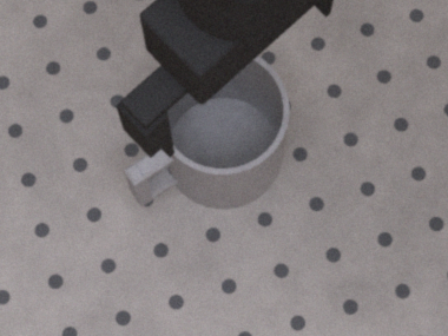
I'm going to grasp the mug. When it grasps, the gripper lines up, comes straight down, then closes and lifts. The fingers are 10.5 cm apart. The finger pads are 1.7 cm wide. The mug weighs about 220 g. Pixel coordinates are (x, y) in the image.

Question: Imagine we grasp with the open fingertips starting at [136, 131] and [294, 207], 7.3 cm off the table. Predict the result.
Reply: It's held firmly, and lifts cleanly.
